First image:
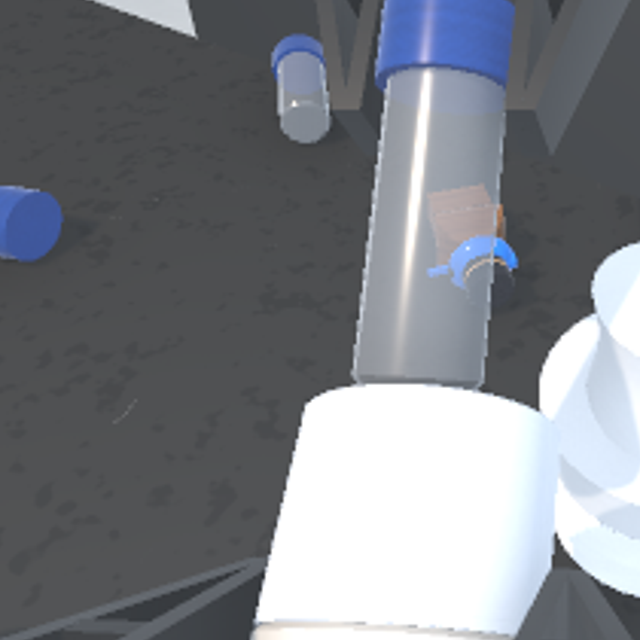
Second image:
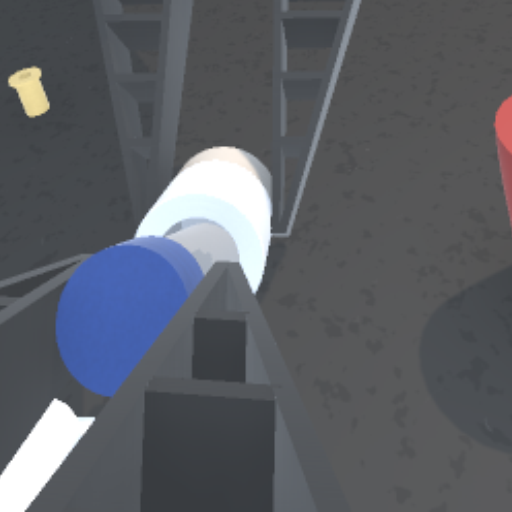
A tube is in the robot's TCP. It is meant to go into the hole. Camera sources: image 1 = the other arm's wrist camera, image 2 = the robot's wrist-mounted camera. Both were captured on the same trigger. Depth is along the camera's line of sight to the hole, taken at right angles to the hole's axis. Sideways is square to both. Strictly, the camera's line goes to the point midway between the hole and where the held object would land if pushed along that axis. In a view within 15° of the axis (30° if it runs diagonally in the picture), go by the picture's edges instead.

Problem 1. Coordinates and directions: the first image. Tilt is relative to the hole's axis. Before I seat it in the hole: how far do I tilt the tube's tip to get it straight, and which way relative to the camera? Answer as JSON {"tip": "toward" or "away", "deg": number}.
{"tip": "toward", "deg": 17}

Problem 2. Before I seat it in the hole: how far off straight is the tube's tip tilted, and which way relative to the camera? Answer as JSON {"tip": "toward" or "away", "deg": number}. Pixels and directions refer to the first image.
{"tip": "away", "deg": 17}

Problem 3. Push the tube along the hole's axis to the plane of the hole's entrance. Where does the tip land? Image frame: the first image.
(412, 420)

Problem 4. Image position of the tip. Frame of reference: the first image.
(417, 386)

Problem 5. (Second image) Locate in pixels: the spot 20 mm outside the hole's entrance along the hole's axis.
(176, 304)

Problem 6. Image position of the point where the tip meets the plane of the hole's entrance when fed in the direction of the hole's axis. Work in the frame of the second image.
(208, 251)

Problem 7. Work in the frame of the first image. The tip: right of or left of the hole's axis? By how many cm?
0.3 cm left

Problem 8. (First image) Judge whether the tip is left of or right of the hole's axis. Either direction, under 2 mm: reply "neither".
left

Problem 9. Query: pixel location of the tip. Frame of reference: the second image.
(204, 260)

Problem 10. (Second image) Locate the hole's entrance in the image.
(197, 258)

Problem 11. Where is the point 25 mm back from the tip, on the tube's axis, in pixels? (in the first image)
(436, 199)

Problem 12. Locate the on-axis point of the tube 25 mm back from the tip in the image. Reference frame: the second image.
(174, 281)

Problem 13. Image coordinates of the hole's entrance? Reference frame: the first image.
(435, 424)

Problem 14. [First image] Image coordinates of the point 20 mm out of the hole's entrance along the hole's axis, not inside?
(457, 283)

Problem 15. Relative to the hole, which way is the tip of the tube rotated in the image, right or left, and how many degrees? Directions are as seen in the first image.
Right, 4 degrees

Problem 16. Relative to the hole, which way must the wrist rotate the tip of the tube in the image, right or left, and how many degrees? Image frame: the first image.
Left, 4 degrees

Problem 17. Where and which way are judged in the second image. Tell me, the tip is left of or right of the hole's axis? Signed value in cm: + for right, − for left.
0.2

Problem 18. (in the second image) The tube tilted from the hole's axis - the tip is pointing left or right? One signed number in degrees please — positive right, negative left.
9
